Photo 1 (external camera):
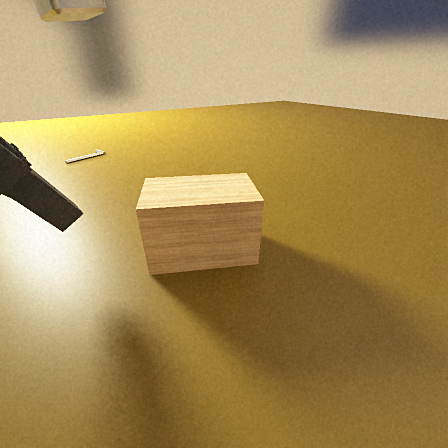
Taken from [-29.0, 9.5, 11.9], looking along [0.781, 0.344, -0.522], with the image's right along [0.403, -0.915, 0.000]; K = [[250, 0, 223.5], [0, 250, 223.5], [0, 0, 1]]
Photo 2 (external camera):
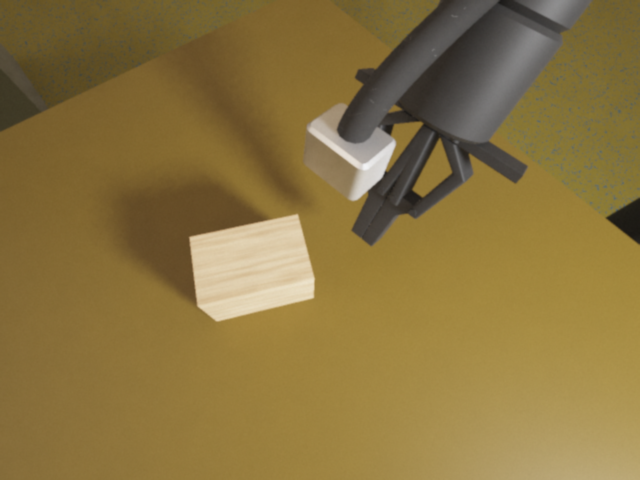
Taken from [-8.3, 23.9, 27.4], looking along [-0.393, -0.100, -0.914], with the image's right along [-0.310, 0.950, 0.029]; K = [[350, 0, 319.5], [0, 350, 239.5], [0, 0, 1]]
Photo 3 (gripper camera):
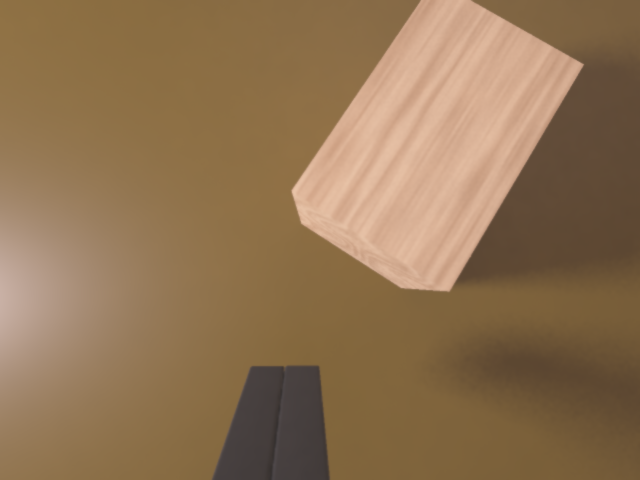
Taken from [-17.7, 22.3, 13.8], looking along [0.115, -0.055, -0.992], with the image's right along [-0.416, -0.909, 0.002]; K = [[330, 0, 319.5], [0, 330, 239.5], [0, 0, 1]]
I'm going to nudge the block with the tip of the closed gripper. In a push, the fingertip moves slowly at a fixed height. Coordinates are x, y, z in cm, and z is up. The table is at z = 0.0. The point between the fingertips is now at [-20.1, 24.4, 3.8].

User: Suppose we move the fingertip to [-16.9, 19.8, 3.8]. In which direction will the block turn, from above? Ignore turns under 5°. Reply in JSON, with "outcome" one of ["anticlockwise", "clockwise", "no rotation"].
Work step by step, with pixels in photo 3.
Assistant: The push goes from [286, 388] to [379, 225].
In photo 3, it goes mostly up.
The center of mass is at [415, 159]. Projected to the push's height, it's at [426, 145].
The push's line passes through the center of mass.
Pushing up, through the center of mass, slides it with almost no turn.
Answer: {"outcome": "no rotation"}
